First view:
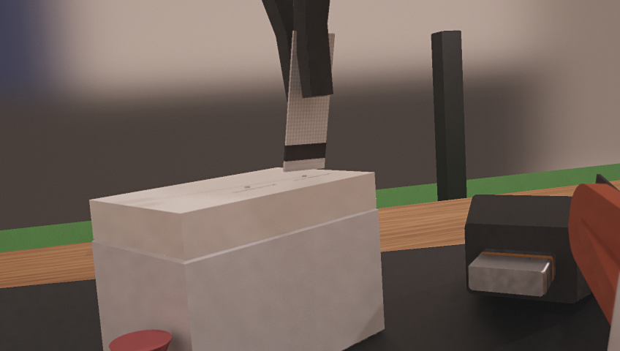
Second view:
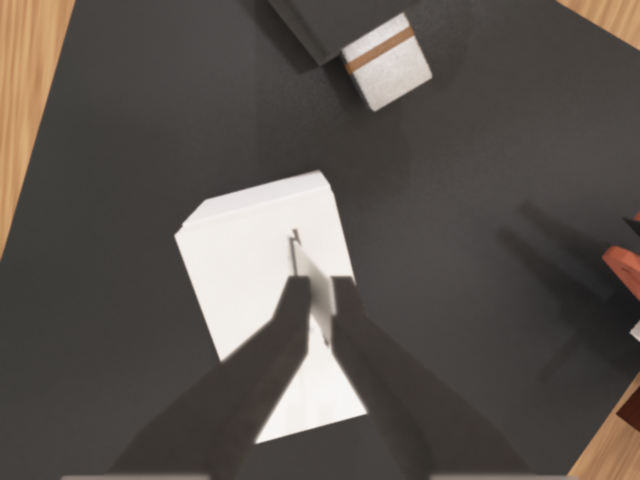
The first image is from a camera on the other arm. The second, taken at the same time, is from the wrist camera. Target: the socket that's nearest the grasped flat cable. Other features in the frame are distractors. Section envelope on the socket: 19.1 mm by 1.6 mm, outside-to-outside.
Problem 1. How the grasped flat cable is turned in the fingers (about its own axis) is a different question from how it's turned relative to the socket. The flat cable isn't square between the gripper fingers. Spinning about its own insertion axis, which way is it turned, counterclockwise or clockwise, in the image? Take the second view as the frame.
counterclockwise

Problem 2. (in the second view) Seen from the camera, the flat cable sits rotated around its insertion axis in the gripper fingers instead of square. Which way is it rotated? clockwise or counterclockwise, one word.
counterclockwise

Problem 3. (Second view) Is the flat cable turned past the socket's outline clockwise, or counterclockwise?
clockwise

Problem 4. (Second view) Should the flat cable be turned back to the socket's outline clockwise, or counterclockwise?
counterclockwise

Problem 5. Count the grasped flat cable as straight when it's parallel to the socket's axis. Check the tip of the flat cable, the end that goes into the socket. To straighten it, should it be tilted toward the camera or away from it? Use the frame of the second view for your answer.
Toward the camera

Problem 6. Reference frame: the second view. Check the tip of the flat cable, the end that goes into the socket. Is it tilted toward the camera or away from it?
Away from it

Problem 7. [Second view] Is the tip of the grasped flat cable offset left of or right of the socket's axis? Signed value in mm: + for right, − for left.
-3

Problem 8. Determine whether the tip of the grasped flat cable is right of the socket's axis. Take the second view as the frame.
no

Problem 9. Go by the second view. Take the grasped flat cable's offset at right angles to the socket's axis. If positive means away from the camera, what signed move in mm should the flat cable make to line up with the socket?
-1 mm

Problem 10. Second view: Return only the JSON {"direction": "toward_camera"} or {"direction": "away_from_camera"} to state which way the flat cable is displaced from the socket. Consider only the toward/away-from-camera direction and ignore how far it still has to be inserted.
{"direction": "away_from_camera"}

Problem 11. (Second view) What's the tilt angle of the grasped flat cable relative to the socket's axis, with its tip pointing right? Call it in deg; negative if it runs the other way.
-10

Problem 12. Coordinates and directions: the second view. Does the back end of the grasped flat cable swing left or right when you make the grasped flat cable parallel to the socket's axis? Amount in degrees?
left, 10°

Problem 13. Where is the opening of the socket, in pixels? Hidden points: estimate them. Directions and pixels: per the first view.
(311, 177)

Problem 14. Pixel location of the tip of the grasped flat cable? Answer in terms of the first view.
(304, 169)

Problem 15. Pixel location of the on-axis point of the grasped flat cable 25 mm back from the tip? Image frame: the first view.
(309, 103)

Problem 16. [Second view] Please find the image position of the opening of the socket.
(301, 255)

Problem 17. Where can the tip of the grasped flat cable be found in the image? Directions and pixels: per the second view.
(292, 261)

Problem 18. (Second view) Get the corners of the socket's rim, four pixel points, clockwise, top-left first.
(292, 229), (296, 228), (311, 280), (306, 281)

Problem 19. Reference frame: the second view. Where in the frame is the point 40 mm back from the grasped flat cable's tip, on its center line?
(322, 303)

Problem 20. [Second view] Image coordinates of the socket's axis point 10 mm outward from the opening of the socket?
(303, 265)

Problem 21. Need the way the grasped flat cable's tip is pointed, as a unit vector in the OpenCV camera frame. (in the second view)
[-0.25, -0.21, 0.95]

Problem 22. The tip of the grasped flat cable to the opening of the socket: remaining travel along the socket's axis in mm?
3 mm

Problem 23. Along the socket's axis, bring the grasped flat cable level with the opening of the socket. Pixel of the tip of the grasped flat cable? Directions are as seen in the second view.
(292, 259)

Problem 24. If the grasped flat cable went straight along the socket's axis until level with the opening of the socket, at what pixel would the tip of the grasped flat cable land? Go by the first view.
(304, 176)
